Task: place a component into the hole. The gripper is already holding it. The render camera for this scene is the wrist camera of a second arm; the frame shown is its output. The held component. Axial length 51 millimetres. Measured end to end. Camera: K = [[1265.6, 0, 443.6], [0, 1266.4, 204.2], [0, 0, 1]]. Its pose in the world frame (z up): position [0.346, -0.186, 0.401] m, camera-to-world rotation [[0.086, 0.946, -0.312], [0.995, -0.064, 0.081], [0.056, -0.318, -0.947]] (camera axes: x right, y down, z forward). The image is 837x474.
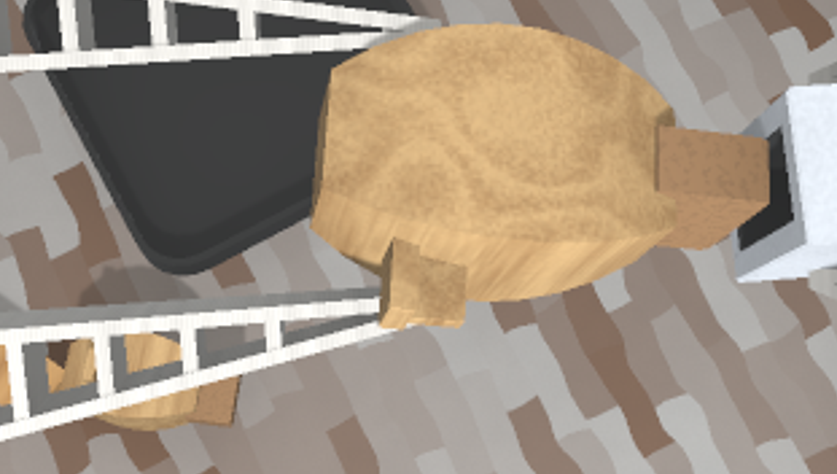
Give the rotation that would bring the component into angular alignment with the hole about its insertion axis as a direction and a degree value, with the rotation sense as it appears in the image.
clockwise 7 deg

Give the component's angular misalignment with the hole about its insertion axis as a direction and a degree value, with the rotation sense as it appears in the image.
anticlockwise 7 deg

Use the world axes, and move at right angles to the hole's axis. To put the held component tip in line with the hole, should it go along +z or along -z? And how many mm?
2 mm +z

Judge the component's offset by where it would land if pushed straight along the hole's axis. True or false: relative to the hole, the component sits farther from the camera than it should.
True

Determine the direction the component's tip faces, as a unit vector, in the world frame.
[0.13, 0.98, -0.13]

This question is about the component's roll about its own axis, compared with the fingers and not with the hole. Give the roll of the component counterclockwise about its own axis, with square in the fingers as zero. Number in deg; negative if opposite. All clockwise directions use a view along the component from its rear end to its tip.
26

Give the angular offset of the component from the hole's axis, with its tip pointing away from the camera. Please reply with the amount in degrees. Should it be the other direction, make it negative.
6

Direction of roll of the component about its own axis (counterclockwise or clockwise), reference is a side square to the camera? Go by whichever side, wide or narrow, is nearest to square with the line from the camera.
counterclockwise

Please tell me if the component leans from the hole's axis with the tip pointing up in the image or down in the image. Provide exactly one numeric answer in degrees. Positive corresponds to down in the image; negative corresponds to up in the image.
10

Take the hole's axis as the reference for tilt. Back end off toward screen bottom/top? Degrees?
Toward screen top, 10°

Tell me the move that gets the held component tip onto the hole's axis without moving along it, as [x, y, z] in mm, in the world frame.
[0.4, -0.1, 2.3]

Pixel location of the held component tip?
[737, 197]

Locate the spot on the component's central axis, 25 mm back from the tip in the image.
[540, 175]

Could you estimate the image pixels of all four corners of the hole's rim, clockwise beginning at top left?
[730, 171], [780, 128], [793, 218], [740, 249]

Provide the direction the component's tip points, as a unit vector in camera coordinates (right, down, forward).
[0.98, 0.10, 0.16]

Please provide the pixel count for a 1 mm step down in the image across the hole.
8.3

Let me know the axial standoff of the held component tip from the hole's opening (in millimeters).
2

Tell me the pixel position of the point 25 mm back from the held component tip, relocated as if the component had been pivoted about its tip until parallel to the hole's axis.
[535, 212]

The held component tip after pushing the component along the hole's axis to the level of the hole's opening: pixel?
[753, 196]
